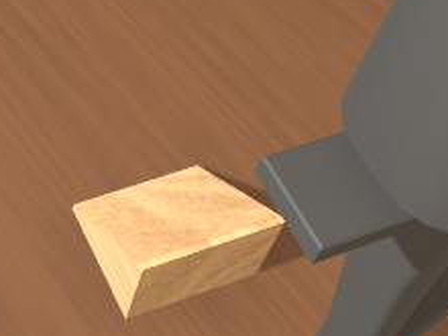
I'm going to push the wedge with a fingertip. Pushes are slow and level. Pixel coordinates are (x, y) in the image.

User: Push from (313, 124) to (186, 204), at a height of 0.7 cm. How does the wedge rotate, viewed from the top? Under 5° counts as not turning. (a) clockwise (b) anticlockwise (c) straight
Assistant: b
